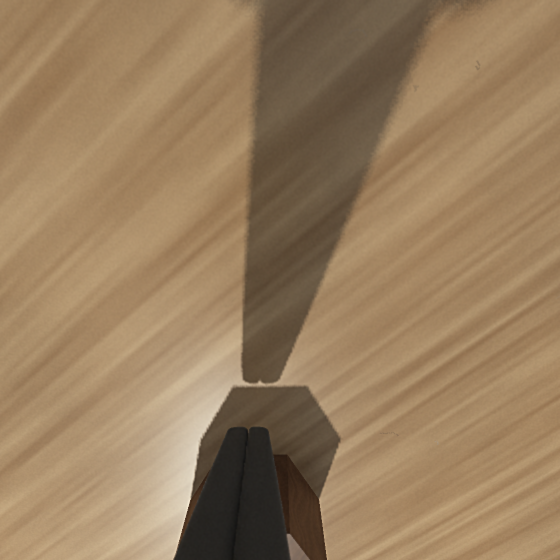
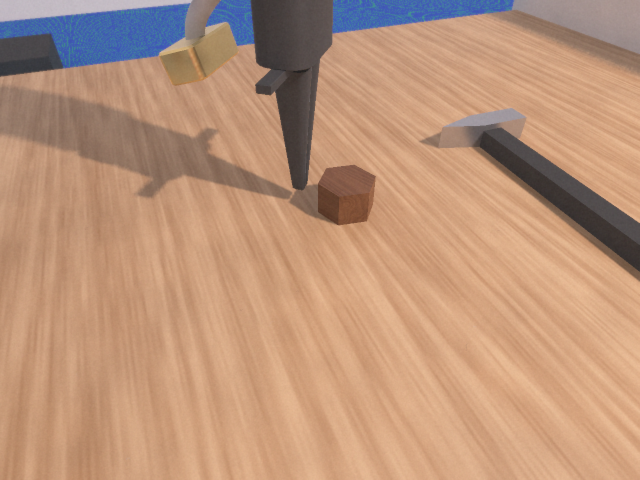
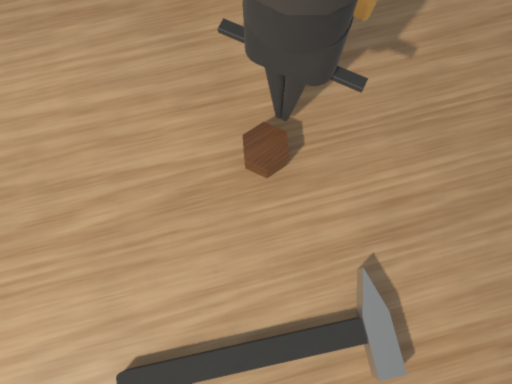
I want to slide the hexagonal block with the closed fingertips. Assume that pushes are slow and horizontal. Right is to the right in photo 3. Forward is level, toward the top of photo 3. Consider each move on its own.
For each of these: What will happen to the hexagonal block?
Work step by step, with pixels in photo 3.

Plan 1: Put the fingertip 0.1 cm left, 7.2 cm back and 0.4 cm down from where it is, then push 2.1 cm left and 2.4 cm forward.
Center of mass: (265, 150)
Path: (282, 189) to (259, 164)
Looking along the push, its line passes 1.2 cm left of the center of mass.
Pushing on the left turns it clockwise.
Answer: It slides, and turns clockwise by about 30° (seen from above).

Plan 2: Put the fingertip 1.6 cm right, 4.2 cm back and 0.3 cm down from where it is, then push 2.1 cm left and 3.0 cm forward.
Center of mass: (265, 150)
Path: (299, 158) to (277, 128)
Looking along the push, its line passes 2.3 cm right of the center of mass.
Pushing on the right turns it counterclockwise.
Answer: It slides, and turns counterclockwise by about 25° (seen from above).

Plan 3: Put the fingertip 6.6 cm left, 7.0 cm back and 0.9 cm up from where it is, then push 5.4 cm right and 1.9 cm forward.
Center of mass: (265, 150)
Path: (210, 184) to (270, 164)
Looking along the push, its line passes 1.7 cm right of the center of mass.
Pushing on the right turns it counterclockwise.
Answer: It slides, and turns counterclockwise by about 25° (seen from above).

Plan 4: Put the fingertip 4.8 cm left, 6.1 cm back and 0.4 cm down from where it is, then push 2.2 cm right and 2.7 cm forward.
Center of mass: (265, 150)
Path: (231, 178) to (255, 151)
Looking along the push, its line passes 0.7 cm left of the center of mass.
Pushing on the left turns it clockwise.
Answer: It slides, and turns clockwise by about 10° (seen from above).

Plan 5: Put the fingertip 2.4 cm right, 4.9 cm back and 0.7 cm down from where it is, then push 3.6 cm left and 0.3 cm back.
Center of mass: (265, 150)
Path: (308, 167) to (270, 170)
Looking along the push, its line passes 1.7 cm left of the center of mass.
Pushing on the left turns it clockwise.
Answer: It slides, and turns clockwise by about 30° (seen from above).

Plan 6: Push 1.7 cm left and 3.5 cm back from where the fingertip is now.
Center of mass: (265, 150)
Path: (282, 115) to (265, 150)
The line of the push goes through the center of mass.
That leaves almost no lever to turn it.
Answer: It slides along with almost no turn.
